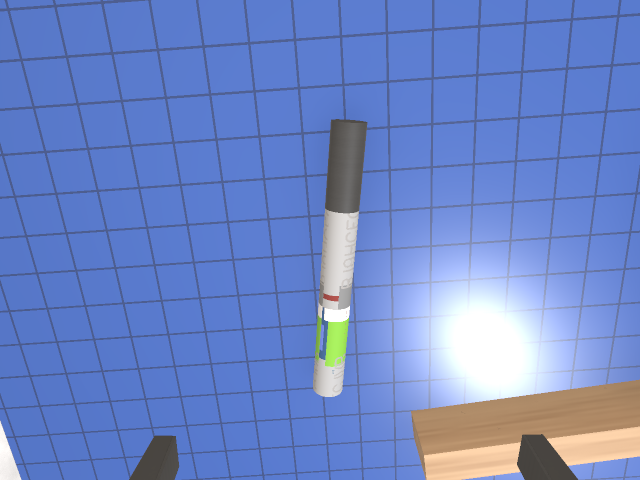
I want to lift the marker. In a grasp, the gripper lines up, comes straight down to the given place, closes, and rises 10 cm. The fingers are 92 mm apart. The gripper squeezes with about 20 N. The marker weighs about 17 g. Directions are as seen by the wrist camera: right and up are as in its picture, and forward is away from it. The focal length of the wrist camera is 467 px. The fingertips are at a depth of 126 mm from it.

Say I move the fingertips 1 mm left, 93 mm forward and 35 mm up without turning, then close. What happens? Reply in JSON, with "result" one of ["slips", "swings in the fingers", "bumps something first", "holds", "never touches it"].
{"result": "never touches it"}

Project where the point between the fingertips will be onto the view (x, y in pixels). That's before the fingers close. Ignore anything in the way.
(334, 286)

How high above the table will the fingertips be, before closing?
21 mm

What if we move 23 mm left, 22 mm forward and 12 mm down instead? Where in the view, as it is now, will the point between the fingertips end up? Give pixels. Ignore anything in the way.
(273, 456)

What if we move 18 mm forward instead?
(345, 423)

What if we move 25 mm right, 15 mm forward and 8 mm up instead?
(428, 401)

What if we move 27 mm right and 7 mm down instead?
(449, 476)

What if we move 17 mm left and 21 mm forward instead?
(290, 420)

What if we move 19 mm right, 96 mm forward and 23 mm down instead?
(376, 408)
